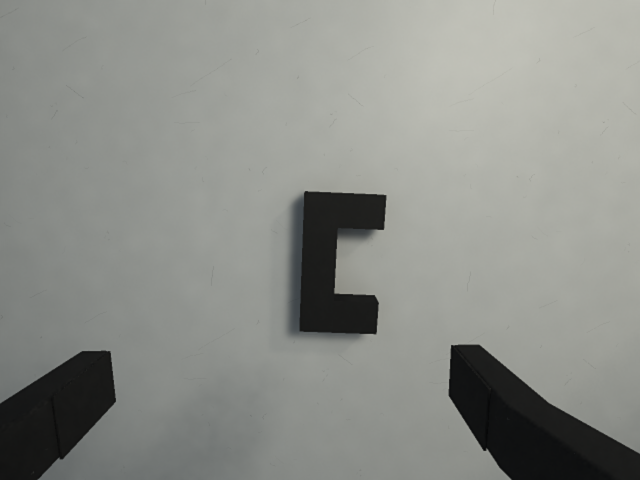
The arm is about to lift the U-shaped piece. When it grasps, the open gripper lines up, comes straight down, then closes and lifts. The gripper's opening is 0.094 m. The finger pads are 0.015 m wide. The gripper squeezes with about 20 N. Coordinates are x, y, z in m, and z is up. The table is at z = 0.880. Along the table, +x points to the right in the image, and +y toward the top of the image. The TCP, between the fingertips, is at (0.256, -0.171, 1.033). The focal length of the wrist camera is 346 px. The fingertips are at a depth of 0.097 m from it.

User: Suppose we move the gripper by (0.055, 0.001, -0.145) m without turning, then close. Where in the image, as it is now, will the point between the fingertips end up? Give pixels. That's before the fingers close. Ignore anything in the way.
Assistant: (381, 260)

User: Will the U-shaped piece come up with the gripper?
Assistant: No

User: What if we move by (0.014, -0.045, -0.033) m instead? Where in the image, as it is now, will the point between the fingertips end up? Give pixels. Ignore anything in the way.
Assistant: (326, 434)

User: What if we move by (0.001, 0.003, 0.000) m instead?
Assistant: (284, 362)

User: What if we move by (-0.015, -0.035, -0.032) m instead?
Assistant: (252, 414)

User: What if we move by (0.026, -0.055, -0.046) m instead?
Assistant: (353, 433)
